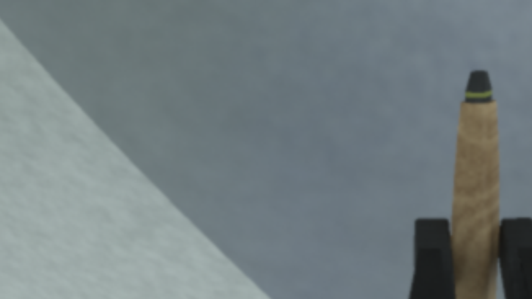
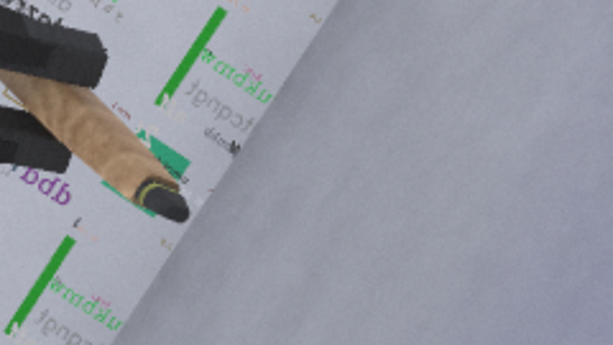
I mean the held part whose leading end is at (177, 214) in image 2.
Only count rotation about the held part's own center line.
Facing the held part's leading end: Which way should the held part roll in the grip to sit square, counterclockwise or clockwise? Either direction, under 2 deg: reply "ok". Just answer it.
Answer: Counterclockwise
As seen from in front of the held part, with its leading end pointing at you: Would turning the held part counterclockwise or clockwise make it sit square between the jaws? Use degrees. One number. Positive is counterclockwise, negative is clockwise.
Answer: +18.5
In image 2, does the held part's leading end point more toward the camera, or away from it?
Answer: Toward
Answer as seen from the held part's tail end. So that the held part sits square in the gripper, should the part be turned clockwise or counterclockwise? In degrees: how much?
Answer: Clockwise, 18.5 deg
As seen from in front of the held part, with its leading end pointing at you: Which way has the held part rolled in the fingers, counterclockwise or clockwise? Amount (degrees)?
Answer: Clockwise, 18.5 deg
